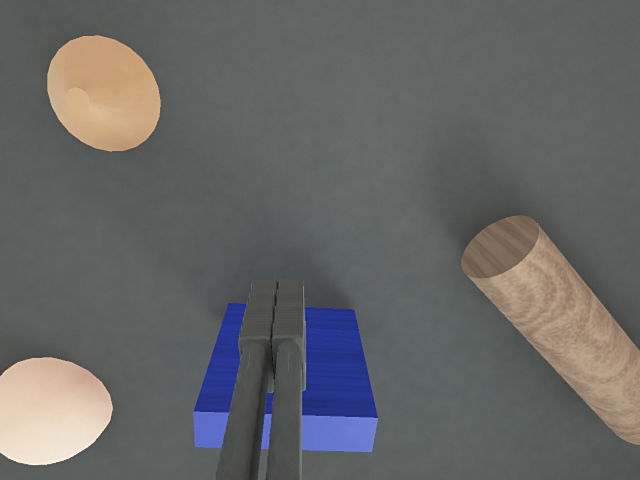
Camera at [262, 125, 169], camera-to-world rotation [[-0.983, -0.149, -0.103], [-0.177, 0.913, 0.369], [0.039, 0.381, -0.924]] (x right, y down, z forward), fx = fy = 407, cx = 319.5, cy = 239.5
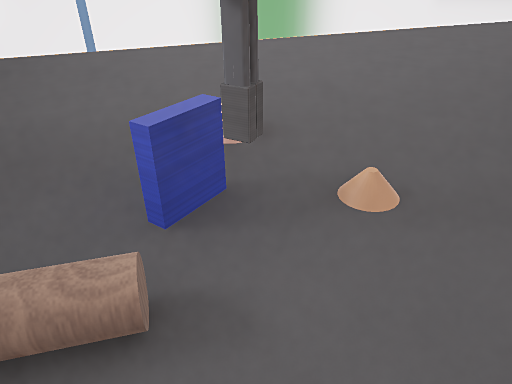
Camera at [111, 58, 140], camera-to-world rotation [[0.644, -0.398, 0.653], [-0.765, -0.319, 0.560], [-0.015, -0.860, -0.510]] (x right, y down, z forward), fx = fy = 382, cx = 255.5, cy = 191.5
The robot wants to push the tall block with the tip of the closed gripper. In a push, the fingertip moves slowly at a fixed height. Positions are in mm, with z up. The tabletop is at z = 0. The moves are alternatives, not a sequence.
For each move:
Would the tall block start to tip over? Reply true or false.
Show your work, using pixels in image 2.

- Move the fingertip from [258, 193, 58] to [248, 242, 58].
Center of mass: [184, 159]
Path: [243, 136] to [173, 122]
The push is 58 mm up, and the edge of the base is 9 mm past the center of mass.
Tipping takes table friction over about 0.2, and most tables have more.
Answer: true

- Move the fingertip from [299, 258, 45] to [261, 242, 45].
Center of mass: [184, 159]
Path: [215, 114] to [191, 135]
The push is 45 mm up, and the edge of the base is 31 mm past the center of mass.
Tipping takes table friction over about 0.7, and most tables have less.
Answer: false
